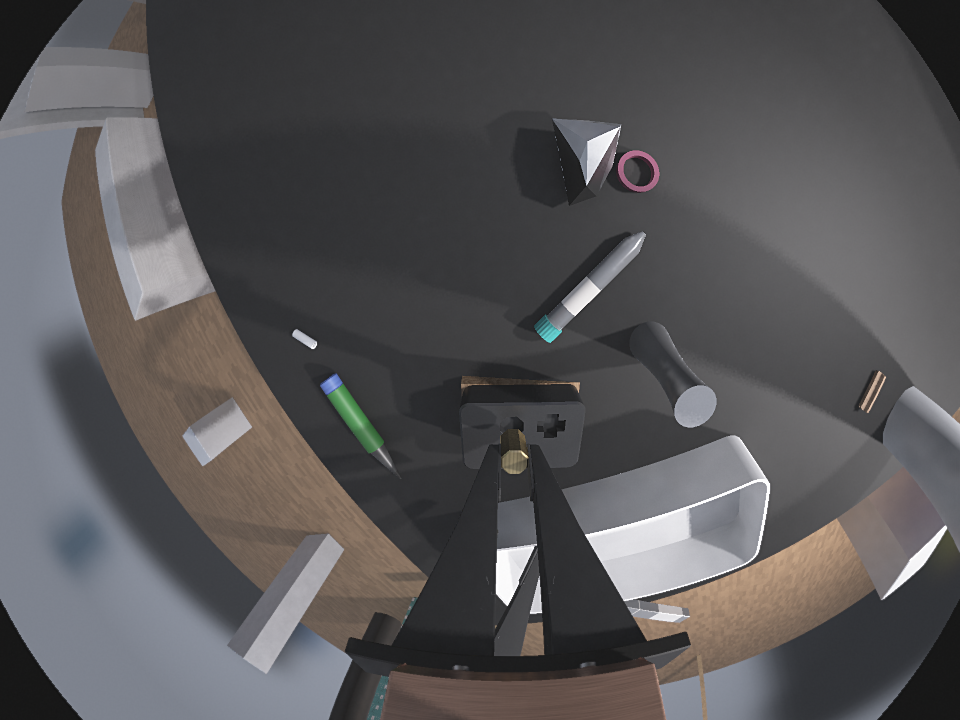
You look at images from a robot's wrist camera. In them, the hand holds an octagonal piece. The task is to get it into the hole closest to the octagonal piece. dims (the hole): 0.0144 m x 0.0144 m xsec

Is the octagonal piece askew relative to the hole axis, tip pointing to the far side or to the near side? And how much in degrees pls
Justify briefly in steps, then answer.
Tip at (512, 439)
20 mm back along its center line: (514, 455)
If it were straight, that would be at (513, 460)
The difference has a component of 5.1 px to the near side
At about 1.44 px/mm, that's 5.1 / 1.44 = 3.5 mm
Its tail end leans asin(3.5 / 20) = 10° that way, so its tip points to the far side
=> 10° to the far side

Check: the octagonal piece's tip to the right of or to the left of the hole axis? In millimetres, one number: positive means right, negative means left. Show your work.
Tip at (512, 439), hole at (511, 426)
Gap along the axis ≈ 13.1 mm
Pushed straight in, it lands at (511, 426)
Its miss has a component of 0.0 px left
Scale that way ≈ 1.62 px/mm
Offset = 0.0 / 1.62 = 0.0 mm
=> 0.0

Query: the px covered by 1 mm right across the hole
1.6

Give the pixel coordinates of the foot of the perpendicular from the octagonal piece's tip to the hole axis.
(512, 439)
